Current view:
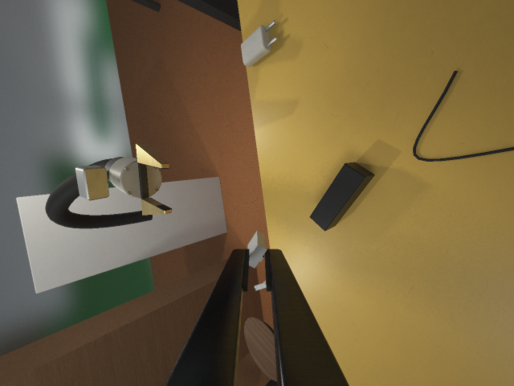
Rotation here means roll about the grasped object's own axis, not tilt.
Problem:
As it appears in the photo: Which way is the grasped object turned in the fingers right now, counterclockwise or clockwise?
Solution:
Clockwise
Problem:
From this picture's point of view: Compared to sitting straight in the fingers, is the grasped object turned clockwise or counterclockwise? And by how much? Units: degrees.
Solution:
31° clockwise
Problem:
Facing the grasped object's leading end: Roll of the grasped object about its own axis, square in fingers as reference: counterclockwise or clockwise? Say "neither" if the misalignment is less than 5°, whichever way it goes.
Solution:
Counterclockwise
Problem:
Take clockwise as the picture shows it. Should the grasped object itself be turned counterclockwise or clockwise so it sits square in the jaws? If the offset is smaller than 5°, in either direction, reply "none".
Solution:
Counterclockwise
